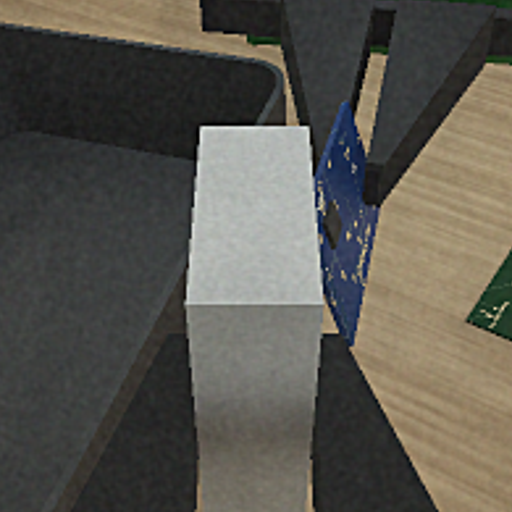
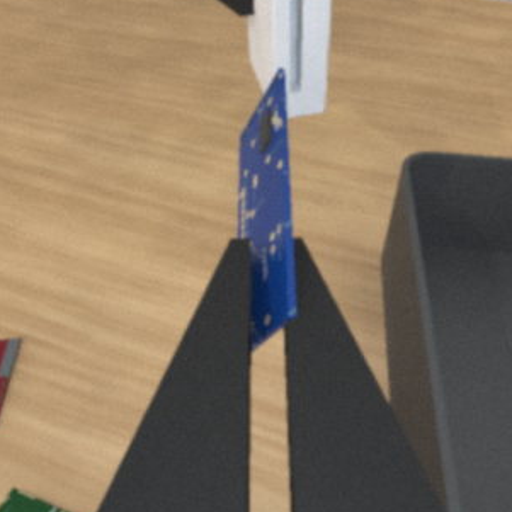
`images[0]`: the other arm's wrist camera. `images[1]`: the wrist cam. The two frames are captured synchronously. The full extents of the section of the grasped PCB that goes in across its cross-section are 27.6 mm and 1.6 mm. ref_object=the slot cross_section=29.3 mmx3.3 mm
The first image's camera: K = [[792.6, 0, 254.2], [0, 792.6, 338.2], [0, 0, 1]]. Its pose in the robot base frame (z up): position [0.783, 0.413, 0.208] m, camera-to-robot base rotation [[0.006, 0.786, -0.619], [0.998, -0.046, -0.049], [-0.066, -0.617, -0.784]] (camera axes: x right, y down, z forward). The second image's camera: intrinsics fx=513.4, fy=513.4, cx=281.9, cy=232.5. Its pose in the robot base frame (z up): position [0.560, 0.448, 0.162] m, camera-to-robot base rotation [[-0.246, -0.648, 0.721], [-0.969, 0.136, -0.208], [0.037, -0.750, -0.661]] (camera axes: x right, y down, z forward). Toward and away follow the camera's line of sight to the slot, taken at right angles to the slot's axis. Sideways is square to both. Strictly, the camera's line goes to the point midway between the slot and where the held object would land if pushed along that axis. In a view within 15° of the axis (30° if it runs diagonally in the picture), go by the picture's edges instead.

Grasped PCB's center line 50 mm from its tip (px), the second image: [262, 267]
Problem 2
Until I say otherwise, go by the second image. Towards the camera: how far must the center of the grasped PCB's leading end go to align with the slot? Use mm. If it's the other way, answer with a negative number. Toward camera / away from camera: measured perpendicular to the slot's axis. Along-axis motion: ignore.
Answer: 7
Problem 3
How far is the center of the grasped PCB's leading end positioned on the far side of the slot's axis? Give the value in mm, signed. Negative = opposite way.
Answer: 7
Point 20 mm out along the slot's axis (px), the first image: [263, 191]
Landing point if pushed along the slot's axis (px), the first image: [327, 315]
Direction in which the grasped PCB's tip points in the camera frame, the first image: [-0.21, 0.57, -0.79]
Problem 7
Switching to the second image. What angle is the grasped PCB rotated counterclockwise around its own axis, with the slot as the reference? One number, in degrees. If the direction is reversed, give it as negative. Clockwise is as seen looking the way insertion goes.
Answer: -24
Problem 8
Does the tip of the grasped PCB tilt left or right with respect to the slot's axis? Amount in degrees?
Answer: Right, 15°
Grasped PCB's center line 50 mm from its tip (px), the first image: [355, 179]
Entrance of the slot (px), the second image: [296, 44]
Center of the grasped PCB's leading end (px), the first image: [325, 289]
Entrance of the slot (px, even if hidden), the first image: [264, 262]
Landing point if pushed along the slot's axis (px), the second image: [255, 92]
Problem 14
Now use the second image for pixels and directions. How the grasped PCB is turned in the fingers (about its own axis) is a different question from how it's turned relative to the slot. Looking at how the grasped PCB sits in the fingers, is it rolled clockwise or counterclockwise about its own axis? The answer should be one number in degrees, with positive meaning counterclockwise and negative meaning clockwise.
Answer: -24
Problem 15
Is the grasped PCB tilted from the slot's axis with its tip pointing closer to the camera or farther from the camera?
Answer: Closer
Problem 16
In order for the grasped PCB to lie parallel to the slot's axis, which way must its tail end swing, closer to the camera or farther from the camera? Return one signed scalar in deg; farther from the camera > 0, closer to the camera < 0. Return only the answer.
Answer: -6
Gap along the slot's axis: 7 mm
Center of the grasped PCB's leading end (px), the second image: [260, 105]
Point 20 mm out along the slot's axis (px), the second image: [317, 82]
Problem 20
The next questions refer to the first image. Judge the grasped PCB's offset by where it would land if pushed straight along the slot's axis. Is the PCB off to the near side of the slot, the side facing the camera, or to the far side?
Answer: far
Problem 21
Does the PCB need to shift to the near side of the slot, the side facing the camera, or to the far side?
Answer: near
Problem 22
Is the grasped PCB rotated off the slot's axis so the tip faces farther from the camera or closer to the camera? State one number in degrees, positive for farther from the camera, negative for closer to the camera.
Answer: -12
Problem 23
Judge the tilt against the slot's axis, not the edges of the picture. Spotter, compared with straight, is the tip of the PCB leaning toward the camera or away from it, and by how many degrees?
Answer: Toward the camera, 12°
